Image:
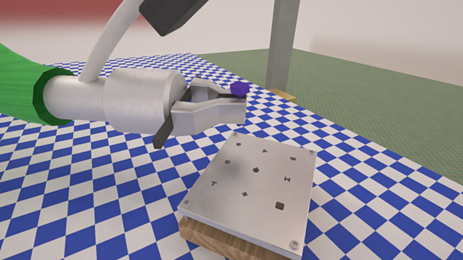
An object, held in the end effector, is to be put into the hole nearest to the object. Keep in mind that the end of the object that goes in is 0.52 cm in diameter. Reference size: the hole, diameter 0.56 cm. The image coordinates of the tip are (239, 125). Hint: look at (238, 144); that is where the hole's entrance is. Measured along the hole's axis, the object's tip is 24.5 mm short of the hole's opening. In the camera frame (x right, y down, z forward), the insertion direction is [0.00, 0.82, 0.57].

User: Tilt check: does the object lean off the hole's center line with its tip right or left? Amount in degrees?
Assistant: 0°

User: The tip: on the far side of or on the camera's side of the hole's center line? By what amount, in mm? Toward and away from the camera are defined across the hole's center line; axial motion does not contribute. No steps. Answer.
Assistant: camera's side, 0.1 mm
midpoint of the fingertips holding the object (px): (245, 106)
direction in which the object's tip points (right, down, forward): [0.00, 0.83, 0.56]
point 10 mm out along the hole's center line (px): (238, 136)
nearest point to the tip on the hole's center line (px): (238, 125)
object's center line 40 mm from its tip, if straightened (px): (239, 88)
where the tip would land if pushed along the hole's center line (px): (238, 144)
